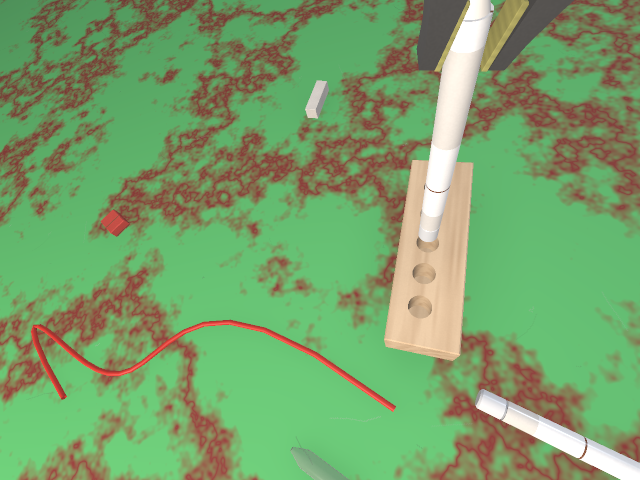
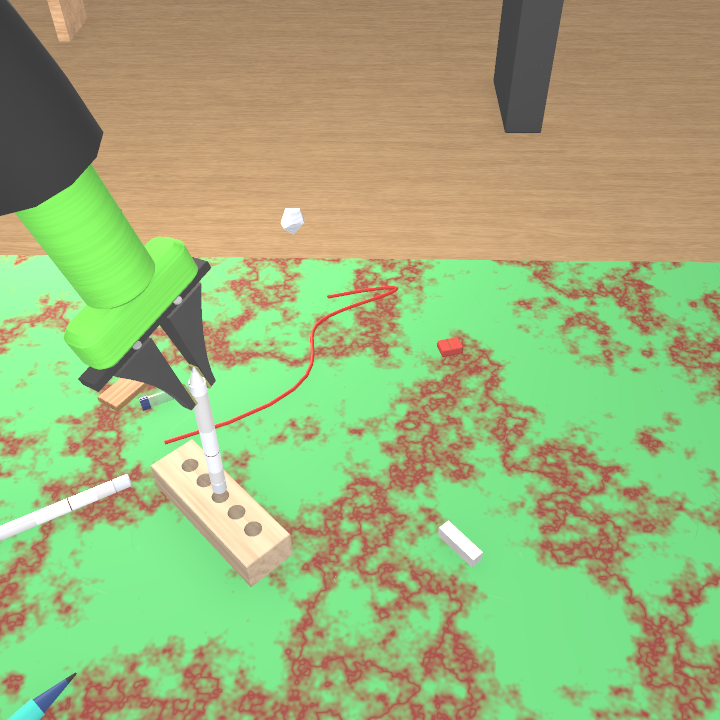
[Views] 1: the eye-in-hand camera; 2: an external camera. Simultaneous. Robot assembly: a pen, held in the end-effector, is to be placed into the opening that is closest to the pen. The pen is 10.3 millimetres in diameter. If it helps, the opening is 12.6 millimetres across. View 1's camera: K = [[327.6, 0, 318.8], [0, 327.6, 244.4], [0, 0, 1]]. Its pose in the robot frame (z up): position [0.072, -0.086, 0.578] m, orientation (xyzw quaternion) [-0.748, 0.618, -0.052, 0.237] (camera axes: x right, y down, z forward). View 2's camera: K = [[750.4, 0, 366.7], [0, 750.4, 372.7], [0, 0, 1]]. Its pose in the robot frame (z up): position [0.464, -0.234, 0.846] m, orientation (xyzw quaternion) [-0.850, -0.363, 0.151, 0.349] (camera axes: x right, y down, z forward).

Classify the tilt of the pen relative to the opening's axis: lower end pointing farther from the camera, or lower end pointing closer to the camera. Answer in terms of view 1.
closer
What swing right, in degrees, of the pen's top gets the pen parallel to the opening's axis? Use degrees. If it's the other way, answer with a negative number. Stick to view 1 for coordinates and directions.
-0.6
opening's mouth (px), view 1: (427, 242)
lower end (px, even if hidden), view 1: (427, 234)
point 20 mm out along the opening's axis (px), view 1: (430, 226)
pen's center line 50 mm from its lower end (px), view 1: (439, 177)
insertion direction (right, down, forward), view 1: [0.22, 0.42, 0.88]
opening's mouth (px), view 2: (220, 495)
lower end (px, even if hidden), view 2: (219, 488)
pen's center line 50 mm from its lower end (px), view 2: (210, 447)
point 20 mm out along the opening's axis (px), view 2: (216, 479)
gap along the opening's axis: 8.9 mm
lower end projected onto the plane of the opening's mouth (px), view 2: (221, 495)
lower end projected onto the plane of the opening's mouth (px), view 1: (426, 241)
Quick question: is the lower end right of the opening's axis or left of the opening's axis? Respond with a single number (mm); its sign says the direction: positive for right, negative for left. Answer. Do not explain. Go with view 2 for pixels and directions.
0.8
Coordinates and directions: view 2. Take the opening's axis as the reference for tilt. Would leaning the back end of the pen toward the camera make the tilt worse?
Yes
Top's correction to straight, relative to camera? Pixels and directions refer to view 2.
3.2° away from the camera.
